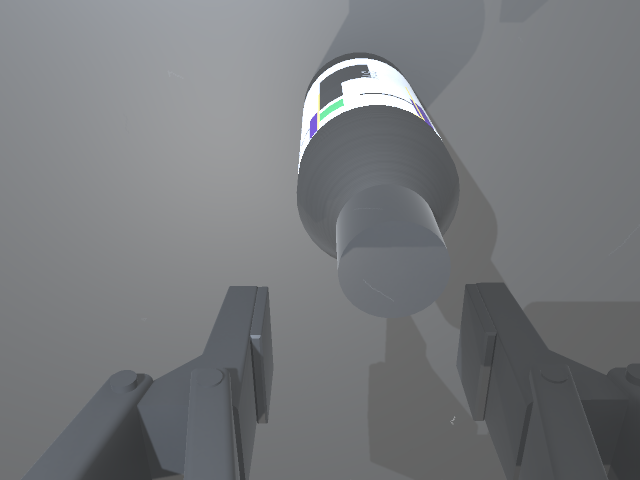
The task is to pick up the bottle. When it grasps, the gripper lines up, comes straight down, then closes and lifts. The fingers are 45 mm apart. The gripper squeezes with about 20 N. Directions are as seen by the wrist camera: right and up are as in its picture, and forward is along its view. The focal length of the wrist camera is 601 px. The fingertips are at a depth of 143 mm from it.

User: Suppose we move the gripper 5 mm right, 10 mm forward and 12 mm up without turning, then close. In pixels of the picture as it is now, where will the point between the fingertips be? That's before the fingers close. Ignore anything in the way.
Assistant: (381, 273)

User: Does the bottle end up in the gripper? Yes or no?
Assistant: Yes
